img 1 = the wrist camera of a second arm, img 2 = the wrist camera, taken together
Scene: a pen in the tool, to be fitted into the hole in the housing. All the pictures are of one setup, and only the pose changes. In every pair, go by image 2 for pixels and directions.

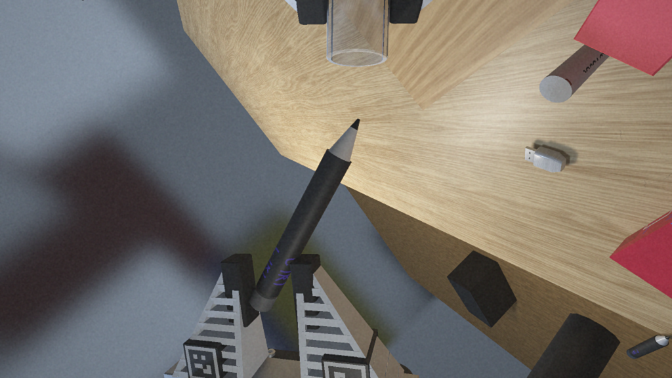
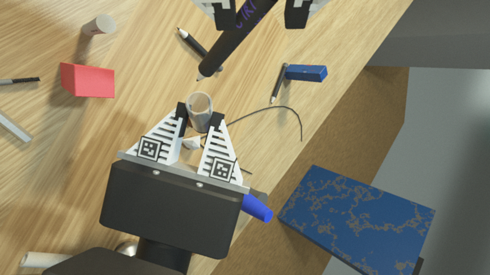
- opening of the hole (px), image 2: (198, 102)

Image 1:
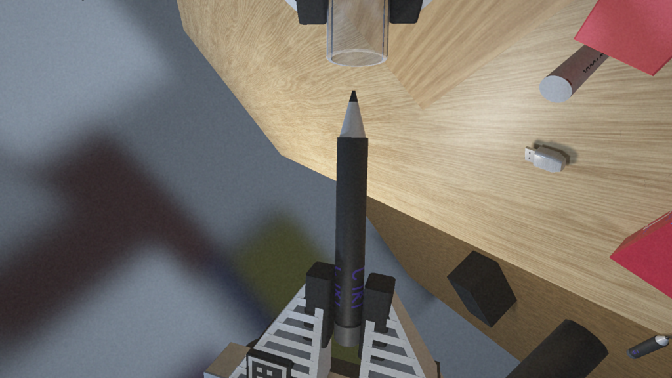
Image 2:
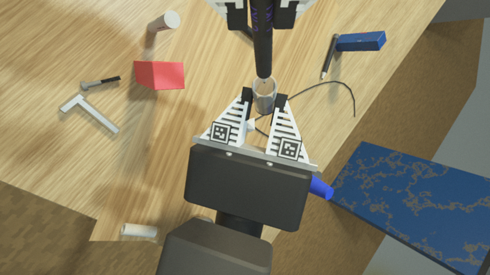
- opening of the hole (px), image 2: (264, 85)

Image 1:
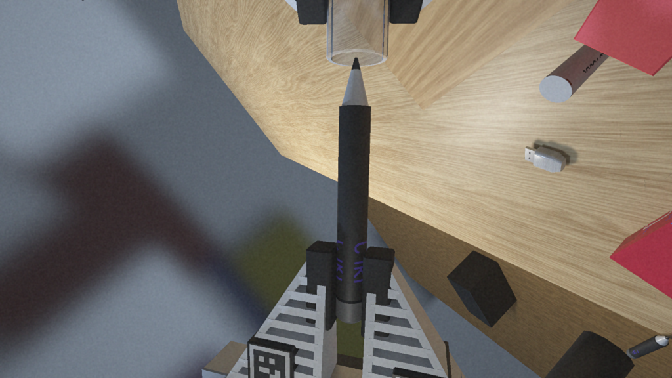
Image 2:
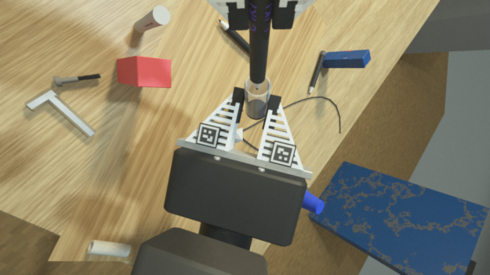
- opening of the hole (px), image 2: (257, 84)

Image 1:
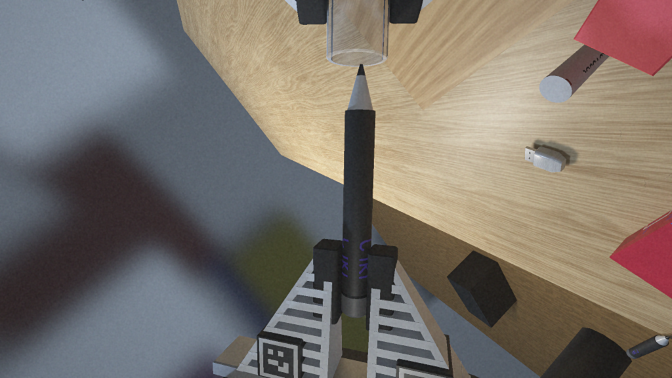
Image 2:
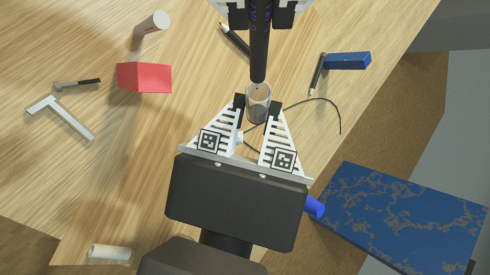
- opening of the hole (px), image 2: (258, 91)

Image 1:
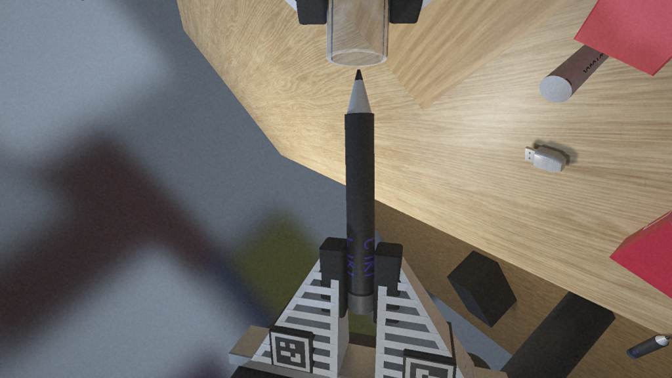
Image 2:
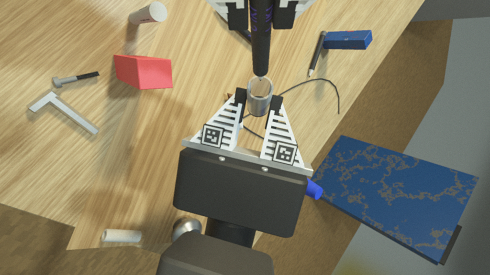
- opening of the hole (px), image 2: (260, 87)
